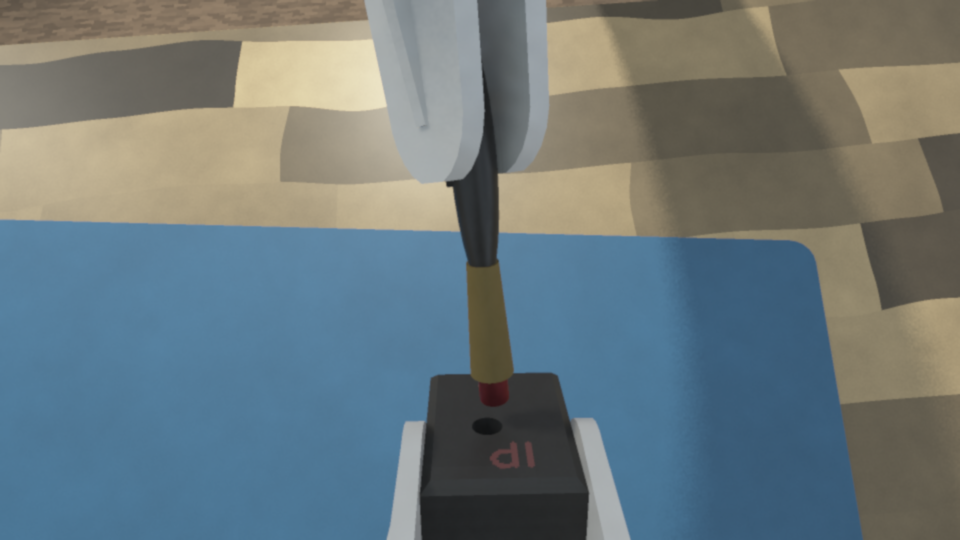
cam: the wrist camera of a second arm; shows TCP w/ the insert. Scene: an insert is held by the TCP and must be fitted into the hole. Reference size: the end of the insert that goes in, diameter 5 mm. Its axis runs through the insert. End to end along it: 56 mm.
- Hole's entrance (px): [487, 426]
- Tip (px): [494, 398]
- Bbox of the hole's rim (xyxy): [471, 417, 502, 435]
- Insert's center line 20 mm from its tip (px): [485, 292]
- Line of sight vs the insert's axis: 56°
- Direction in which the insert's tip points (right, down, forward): [0.08, 0.92, 0.38]
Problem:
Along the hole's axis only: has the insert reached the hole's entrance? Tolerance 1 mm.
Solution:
No
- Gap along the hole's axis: 4.6 mm
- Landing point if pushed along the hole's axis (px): [494, 421]
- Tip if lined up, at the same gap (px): [487, 403]
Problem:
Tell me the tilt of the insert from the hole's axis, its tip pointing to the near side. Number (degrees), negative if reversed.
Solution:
-2
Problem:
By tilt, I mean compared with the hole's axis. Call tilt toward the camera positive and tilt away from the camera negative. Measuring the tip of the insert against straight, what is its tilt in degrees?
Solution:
-2°
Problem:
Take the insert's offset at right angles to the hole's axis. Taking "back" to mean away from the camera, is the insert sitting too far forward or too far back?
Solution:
too far back
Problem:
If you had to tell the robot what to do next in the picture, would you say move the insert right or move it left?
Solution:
I'd say move it left.
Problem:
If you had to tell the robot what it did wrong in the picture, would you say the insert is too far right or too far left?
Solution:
I'd say it's too far right.
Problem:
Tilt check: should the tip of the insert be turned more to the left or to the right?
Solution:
left
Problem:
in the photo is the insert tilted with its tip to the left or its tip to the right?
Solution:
right
